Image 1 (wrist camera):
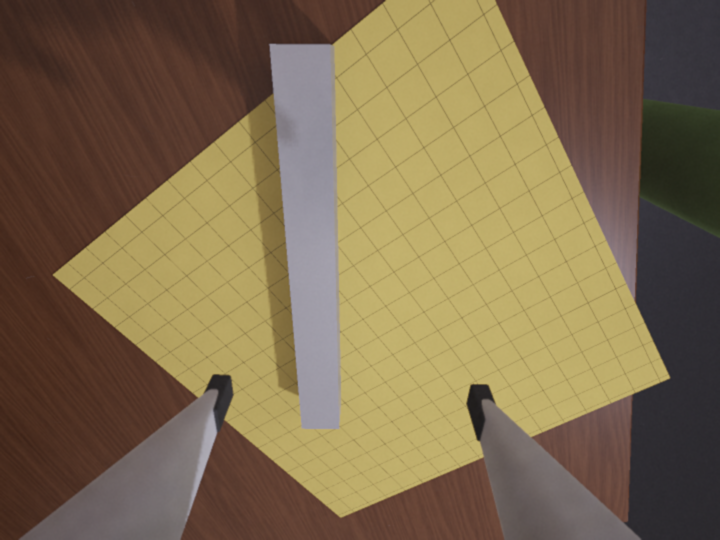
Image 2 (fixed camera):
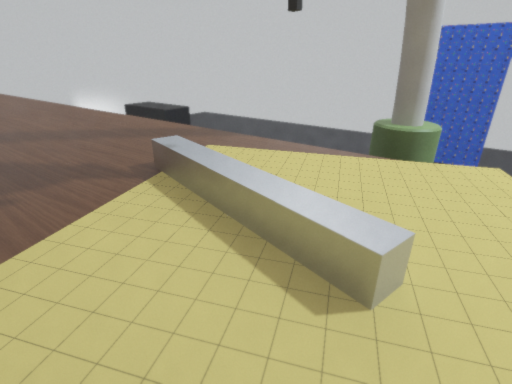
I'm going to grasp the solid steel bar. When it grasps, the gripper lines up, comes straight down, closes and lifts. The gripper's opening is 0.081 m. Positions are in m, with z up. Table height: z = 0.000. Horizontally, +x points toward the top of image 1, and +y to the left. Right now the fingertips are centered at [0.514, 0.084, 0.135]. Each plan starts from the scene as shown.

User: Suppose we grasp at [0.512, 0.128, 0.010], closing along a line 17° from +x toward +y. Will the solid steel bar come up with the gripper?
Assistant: No.

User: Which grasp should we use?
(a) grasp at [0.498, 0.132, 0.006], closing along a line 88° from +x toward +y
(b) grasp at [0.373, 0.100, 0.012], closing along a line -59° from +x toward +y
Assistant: (a)

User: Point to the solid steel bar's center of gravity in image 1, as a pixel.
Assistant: [315, 270]
